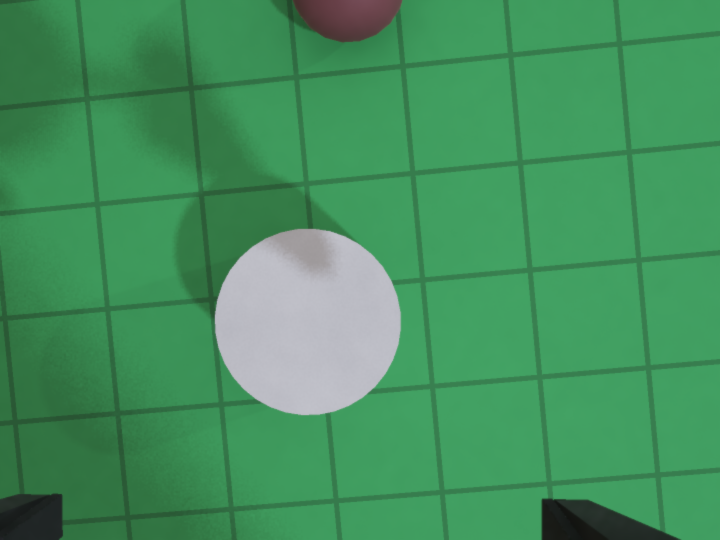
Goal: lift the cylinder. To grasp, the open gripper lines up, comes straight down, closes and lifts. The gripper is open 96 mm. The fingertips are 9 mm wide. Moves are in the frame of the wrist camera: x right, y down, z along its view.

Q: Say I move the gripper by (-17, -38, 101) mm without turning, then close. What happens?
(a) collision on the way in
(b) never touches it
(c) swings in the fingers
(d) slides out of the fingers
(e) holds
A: e

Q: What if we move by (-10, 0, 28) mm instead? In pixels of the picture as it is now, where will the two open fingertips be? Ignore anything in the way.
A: (83, 466) and (466, 469)
